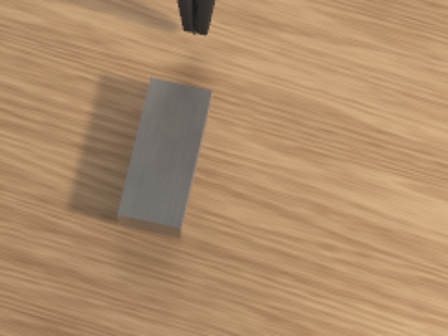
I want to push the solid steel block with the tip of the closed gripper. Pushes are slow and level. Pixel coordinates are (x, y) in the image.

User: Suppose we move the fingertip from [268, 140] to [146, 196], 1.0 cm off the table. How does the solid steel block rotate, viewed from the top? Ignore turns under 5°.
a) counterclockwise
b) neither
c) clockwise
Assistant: c
